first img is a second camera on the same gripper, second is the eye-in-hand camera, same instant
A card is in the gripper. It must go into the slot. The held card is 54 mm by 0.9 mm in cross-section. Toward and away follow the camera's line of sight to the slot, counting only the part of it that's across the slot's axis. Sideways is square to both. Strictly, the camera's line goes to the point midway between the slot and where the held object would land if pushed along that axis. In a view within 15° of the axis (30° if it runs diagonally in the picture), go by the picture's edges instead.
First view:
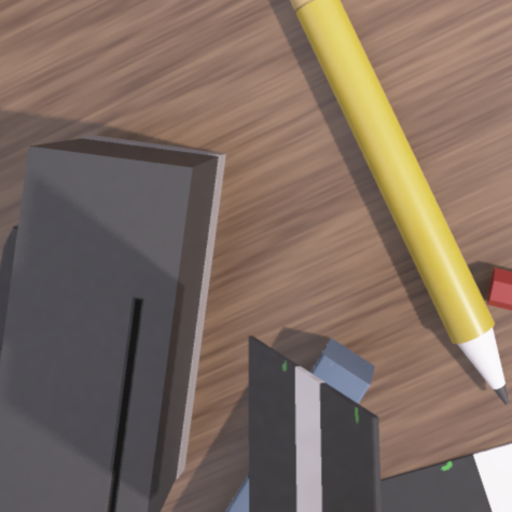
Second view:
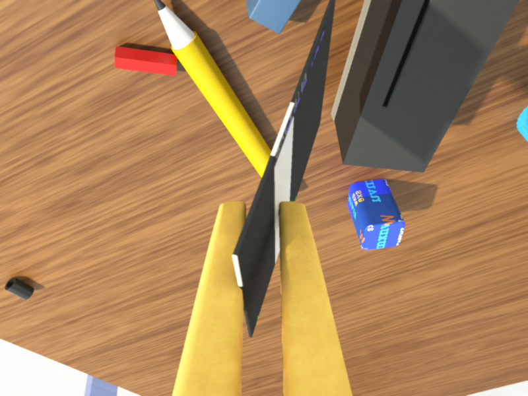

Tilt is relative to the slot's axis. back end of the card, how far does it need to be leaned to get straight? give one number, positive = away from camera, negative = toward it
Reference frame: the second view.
-2°
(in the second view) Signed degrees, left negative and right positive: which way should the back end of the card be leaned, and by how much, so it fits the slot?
+20°
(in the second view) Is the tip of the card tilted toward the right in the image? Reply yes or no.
yes
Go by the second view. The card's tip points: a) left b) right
b
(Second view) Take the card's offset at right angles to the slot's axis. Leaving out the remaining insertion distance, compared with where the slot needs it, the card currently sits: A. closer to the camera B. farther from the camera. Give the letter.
A
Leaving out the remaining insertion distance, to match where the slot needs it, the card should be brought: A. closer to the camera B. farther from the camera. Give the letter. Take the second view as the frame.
B
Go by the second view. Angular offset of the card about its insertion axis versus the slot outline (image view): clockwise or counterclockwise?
counterclockwise
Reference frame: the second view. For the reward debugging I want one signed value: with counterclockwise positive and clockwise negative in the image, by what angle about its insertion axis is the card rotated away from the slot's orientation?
7°
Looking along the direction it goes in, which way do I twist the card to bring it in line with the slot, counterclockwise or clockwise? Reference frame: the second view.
Twist it 7° clockwise.
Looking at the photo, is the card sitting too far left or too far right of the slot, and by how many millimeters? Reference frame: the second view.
Too far left, 28.6 mm
